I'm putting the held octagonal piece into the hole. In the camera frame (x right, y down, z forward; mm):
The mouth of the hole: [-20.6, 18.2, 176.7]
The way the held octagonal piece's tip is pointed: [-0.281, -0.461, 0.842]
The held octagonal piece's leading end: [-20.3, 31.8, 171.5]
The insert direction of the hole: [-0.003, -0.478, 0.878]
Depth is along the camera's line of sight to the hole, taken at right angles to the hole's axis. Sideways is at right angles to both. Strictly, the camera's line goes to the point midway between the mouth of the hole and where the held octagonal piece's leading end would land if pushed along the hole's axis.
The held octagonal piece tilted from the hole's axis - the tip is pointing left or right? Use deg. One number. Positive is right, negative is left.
-15.9

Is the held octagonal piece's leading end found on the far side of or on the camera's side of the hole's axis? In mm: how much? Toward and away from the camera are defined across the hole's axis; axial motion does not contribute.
9.2 mm to the far side

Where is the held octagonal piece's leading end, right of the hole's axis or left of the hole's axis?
Right
